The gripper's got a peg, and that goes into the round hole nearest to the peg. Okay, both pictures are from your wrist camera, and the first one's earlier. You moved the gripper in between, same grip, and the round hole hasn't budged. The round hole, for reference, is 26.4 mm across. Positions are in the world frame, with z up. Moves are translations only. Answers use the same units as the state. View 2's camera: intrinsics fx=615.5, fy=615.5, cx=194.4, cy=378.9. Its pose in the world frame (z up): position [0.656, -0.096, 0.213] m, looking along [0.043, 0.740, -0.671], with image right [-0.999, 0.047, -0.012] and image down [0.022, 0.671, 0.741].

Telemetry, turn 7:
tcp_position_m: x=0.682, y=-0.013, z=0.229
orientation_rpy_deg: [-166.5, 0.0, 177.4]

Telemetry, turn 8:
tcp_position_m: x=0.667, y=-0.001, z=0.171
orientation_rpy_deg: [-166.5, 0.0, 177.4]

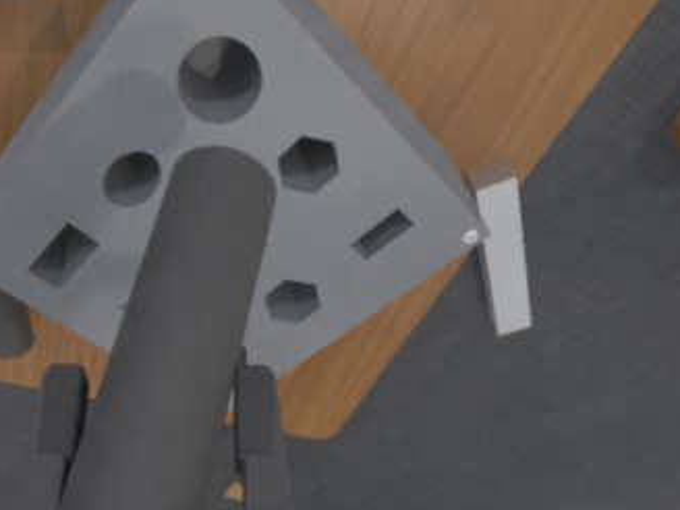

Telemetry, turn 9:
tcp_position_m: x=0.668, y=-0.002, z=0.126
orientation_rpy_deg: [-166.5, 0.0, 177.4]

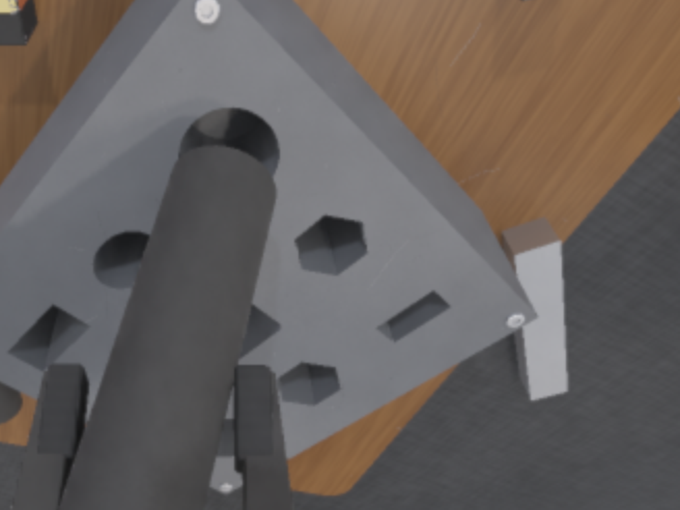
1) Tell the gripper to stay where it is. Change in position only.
x=0.000, y=0.000, z=0.000
